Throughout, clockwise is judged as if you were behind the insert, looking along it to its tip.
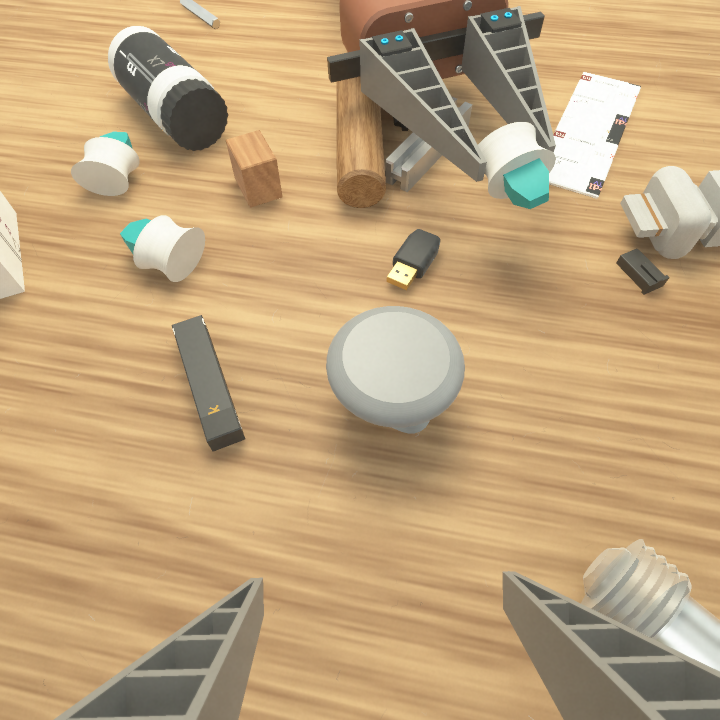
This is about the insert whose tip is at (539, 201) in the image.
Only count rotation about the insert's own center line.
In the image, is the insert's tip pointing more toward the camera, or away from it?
toward
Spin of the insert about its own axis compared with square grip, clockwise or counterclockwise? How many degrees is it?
clockwise, 16°
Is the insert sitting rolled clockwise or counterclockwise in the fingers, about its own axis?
clockwise
